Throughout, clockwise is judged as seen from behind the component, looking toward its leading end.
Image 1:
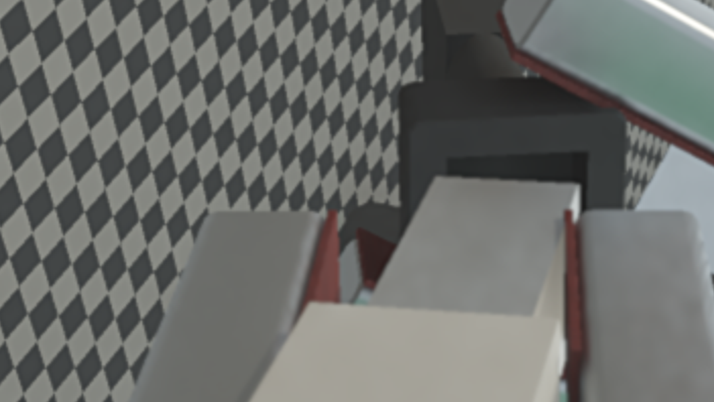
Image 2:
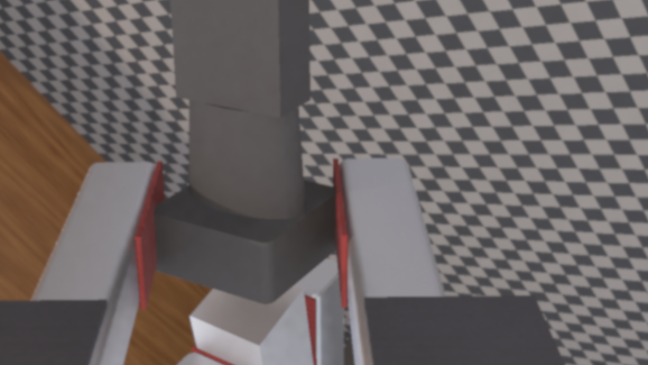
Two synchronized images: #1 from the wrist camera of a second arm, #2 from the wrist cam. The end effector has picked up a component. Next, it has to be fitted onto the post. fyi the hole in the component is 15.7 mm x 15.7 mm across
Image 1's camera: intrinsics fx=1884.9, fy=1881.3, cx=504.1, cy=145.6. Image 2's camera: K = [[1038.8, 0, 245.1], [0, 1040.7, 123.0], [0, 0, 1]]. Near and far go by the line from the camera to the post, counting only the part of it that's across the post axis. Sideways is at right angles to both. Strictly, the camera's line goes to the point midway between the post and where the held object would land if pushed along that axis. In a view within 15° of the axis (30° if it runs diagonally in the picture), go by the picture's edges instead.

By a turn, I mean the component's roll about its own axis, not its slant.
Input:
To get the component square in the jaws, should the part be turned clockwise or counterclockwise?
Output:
counterclockwise
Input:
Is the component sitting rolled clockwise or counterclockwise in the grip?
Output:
clockwise
